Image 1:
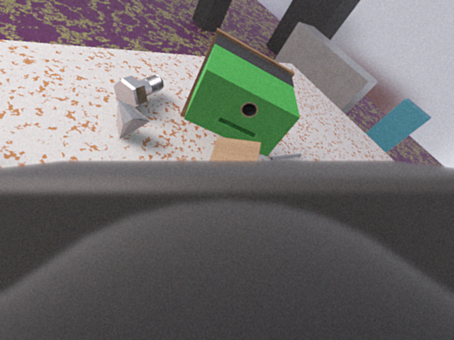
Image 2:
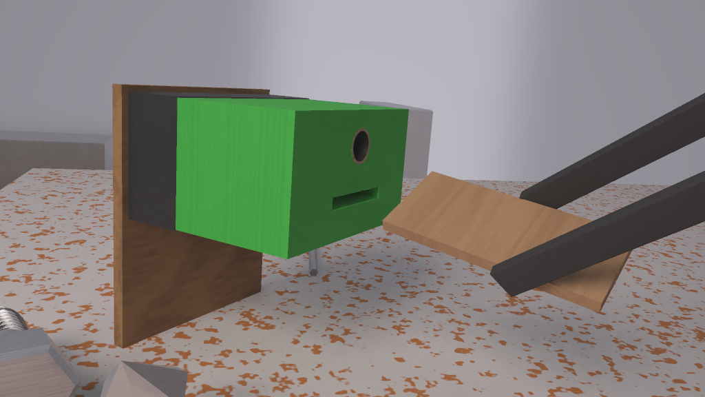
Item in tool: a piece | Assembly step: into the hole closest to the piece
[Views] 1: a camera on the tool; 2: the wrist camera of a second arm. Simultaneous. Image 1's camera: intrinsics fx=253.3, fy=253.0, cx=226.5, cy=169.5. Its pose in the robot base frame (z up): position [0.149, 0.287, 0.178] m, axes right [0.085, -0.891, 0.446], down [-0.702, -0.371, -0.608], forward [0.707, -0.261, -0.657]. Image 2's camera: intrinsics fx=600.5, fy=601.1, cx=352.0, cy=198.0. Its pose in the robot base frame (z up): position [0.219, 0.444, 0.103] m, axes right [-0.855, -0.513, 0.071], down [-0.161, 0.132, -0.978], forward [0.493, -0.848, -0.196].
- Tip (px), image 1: [238, 141]
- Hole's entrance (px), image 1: [237, 127]
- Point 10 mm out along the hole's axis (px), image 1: [236, 134]
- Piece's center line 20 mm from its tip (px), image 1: [234, 158]
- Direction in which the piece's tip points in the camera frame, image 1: [0.20, -0.75, 0.63]
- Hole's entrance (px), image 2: [357, 197]
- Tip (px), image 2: [408, 199]
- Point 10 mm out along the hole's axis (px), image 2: [378, 201]
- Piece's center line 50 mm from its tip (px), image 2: [529, 240]
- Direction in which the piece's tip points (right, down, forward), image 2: [-0.80, -0.29, 0.52]
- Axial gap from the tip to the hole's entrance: 23 mm
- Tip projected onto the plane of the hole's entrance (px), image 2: [359, 190]
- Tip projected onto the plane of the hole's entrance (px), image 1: [240, 125]
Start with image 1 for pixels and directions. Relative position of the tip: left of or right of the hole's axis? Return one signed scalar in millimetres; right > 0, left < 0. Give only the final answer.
2
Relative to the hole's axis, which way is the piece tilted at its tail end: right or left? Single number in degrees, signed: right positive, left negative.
-7
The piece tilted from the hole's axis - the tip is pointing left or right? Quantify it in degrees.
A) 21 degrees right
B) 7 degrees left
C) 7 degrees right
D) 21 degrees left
C
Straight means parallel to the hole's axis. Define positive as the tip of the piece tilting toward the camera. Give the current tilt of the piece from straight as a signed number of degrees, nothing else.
5
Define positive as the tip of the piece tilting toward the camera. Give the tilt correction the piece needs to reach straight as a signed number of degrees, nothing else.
-5
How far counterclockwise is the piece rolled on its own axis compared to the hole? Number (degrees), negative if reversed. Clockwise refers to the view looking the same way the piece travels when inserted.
27
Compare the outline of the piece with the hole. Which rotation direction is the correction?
Clockwise
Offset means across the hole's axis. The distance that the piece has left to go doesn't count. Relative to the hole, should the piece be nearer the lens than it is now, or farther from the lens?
Farther
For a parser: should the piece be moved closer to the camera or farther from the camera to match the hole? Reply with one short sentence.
It should be moved farther from the camera.
